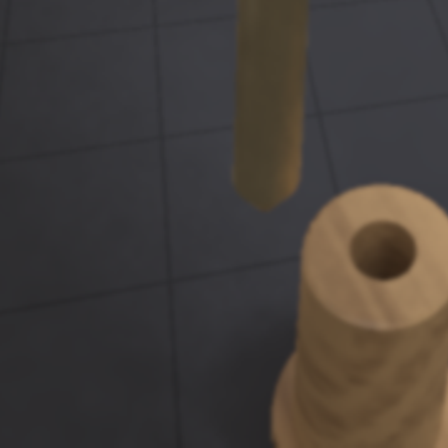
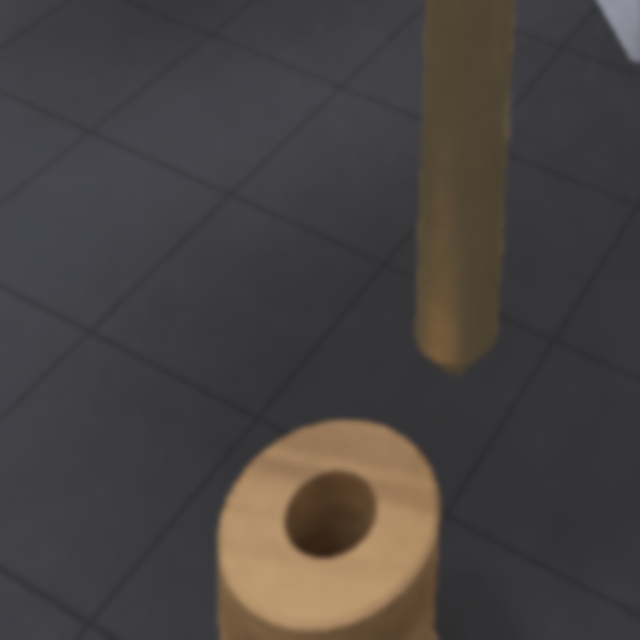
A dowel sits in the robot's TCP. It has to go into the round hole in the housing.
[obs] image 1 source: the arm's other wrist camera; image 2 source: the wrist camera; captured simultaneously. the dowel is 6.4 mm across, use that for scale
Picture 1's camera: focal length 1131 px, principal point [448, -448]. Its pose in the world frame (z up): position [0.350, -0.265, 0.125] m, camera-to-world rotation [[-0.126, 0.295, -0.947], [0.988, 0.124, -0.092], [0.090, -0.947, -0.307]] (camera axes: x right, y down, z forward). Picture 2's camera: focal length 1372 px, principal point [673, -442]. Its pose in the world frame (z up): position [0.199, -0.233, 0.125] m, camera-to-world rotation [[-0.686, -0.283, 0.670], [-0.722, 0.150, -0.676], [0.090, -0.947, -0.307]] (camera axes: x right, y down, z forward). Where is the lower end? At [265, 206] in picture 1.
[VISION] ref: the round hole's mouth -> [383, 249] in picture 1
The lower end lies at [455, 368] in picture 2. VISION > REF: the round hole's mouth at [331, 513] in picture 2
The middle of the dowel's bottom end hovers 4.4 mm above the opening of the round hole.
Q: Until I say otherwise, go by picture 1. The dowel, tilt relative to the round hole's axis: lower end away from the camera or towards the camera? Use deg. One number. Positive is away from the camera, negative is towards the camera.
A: 1

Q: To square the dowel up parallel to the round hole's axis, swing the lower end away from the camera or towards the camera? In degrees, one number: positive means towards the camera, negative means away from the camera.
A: 1
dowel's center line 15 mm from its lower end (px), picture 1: [270, 86]
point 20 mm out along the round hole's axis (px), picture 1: [398, 88]
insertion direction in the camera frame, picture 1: [-0.09, 0.95, 0.31]
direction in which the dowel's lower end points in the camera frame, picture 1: [-0.08, 0.94, 0.33]
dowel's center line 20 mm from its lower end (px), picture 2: [463, 161]
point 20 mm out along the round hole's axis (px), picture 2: [335, 304]
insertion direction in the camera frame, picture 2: [-0.09, 0.95, 0.31]
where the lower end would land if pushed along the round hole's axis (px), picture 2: [452, 409]
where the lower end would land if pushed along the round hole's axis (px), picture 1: [263, 240]
